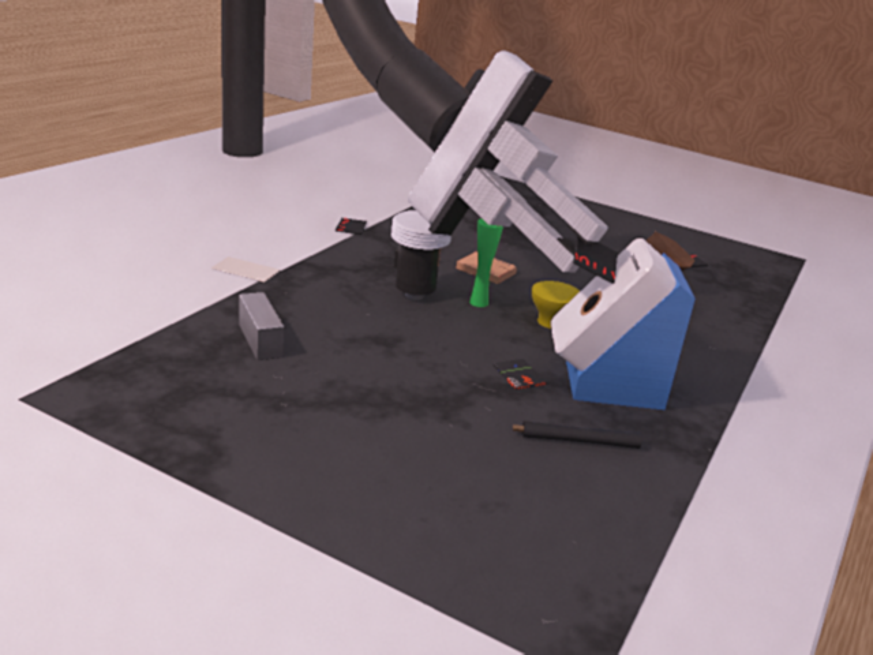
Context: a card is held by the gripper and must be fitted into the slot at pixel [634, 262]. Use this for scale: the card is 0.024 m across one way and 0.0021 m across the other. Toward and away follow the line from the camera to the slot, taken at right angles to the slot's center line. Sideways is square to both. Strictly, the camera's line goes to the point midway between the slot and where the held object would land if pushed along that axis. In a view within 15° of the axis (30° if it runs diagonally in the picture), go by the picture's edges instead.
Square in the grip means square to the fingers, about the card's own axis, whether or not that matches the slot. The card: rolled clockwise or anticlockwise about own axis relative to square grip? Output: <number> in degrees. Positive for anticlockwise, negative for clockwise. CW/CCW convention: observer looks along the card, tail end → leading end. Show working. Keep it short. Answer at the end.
Across its leading end, its midline runs from (614, 283) to (617, 253)
Square in the fingers, that would run from (620, 277) to (610, 259)
So it's rolled about 31° clockwise
Answer: -31

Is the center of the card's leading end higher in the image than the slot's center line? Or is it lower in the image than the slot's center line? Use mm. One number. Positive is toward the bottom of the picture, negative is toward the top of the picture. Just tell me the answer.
10.8

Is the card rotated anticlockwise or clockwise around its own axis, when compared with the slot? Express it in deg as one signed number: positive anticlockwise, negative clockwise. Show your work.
Across its leading end, its midline runs from (614, 283) to (617, 253)
Matched to the slot, that would run from (620, 277) to (610, 259)
So it's rolled about 31° clockwise
Answer: -31

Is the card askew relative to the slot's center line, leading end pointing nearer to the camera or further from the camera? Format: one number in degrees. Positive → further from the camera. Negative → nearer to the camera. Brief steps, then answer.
If it were straight, the card would be seen about 67° from end-on
It's seen about 61° from end-on
Its tail end leans 67 - 61 = 6° nearer to the camera, so its leading end points further from the camera
Answer: 6

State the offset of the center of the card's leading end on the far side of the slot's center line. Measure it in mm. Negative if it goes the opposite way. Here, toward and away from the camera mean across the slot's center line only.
9.7

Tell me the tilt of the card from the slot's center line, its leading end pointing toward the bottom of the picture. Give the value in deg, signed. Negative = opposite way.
-11

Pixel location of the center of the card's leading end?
(615, 268)

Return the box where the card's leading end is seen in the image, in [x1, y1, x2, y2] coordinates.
[613, 252, 618, 284]

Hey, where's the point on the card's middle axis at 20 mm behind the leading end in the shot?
(590, 255)

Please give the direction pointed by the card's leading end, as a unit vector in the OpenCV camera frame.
[0.85, 0.40, 0.35]

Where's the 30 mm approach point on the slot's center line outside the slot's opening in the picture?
(601, 232)

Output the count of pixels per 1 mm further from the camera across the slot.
0.6

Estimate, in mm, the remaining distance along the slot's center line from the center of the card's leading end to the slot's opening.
2.8 mm

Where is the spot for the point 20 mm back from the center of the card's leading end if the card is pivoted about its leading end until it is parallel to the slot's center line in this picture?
(593, 249)

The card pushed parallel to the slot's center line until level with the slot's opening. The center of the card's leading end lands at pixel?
(618, 271)
